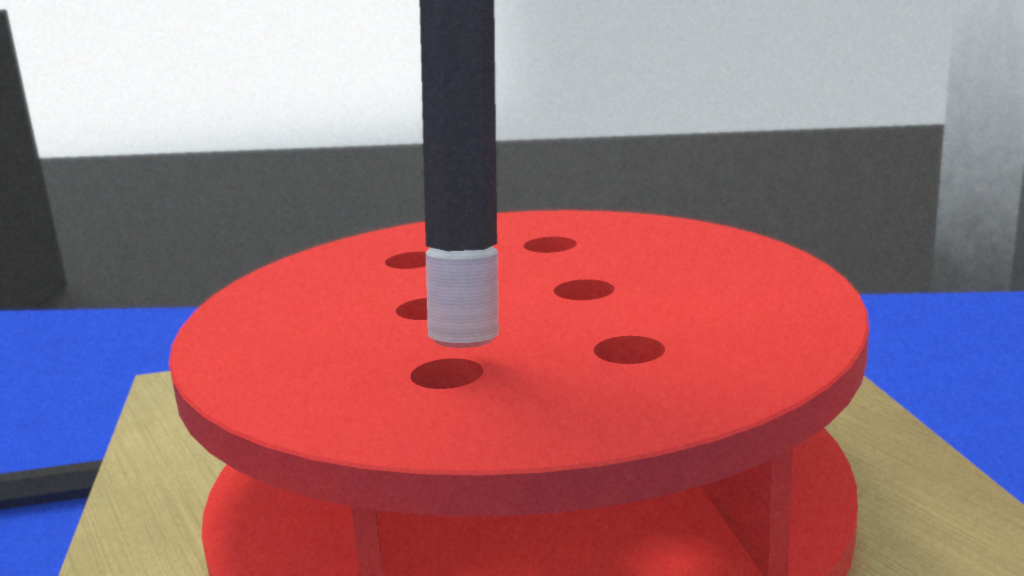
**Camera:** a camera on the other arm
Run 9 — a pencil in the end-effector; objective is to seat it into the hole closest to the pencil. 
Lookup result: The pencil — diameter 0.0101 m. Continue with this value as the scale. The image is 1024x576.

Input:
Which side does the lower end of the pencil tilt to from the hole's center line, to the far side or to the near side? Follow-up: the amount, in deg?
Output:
Near side, 7 deg
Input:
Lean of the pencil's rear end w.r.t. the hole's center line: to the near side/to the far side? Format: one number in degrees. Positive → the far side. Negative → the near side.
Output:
7
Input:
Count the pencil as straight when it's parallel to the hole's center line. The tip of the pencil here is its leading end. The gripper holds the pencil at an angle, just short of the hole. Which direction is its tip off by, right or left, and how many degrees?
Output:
Left, 4 degrees
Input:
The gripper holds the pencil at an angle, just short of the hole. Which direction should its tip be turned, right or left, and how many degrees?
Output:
Right, 4 degrees
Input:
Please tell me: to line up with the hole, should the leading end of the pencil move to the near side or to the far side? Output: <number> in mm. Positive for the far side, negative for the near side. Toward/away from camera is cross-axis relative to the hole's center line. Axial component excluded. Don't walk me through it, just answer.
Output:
-0.5
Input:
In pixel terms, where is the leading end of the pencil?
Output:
(463, 340)
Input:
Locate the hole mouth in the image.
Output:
(446, 373)
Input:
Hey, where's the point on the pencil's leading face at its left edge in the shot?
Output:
(435, 341)
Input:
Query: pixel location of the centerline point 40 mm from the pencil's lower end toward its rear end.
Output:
(458, 53)
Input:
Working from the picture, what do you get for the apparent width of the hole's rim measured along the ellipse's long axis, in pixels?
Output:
73 px
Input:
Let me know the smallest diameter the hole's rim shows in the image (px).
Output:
30 px
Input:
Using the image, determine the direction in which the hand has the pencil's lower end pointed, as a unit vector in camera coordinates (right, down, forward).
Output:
[0.01, 0.98, 0.21]
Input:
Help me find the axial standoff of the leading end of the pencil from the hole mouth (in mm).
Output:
4.6 mm
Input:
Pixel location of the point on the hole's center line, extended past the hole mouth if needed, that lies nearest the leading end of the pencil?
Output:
(444, 343)
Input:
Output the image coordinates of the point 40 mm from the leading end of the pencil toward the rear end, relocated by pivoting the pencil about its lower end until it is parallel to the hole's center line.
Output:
(440, 56)
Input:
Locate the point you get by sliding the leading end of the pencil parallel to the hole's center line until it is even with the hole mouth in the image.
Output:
(465, 369)
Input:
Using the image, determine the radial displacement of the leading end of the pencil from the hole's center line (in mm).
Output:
2.8 mm
